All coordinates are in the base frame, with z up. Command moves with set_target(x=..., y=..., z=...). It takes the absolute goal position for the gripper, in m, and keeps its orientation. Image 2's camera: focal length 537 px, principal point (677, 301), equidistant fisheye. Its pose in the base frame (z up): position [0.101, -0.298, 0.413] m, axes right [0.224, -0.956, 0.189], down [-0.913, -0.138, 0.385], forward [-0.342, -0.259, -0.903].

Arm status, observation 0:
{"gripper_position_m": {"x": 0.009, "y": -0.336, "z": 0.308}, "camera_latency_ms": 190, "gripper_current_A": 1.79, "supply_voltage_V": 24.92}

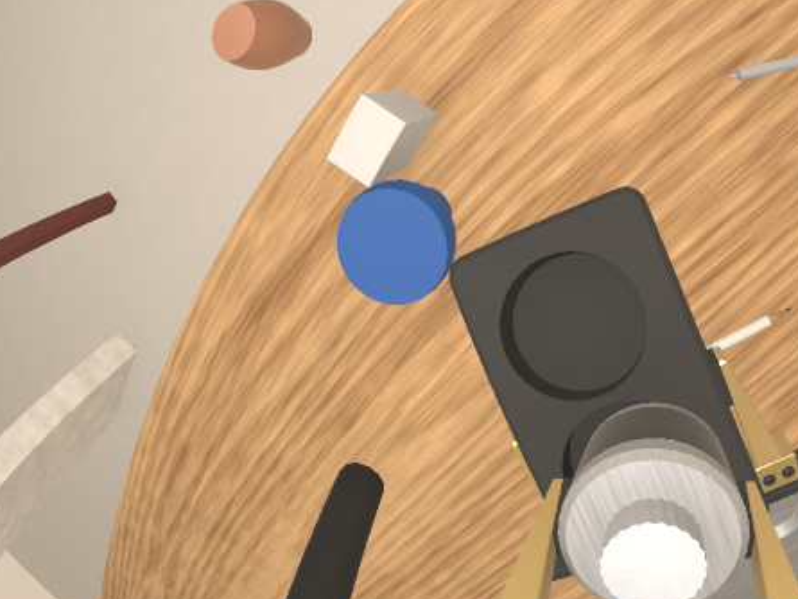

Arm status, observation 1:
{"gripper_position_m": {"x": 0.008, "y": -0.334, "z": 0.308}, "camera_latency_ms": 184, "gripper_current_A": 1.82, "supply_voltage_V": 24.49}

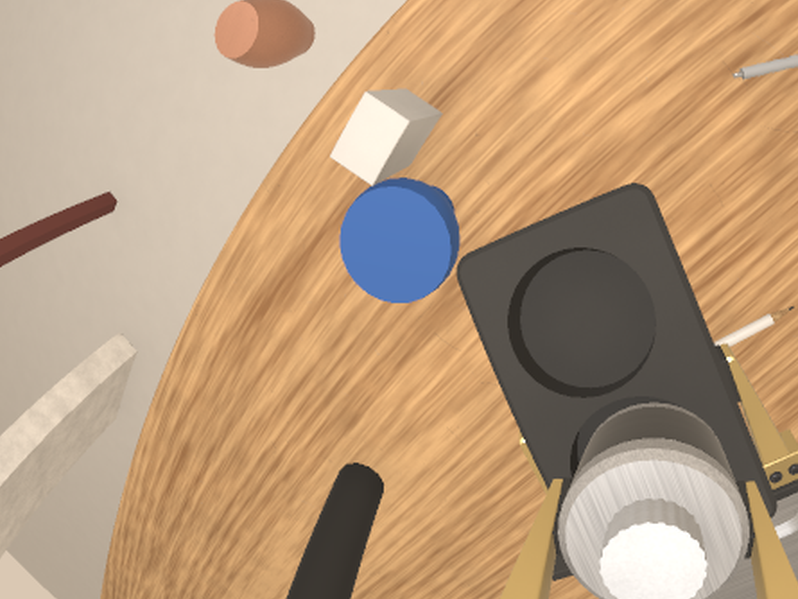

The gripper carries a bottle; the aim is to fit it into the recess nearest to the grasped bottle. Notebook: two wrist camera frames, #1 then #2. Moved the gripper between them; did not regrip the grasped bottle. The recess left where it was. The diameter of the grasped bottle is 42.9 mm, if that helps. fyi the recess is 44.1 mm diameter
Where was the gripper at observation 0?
{"x": 0.009, "y": -0.336, "z": 0.308}
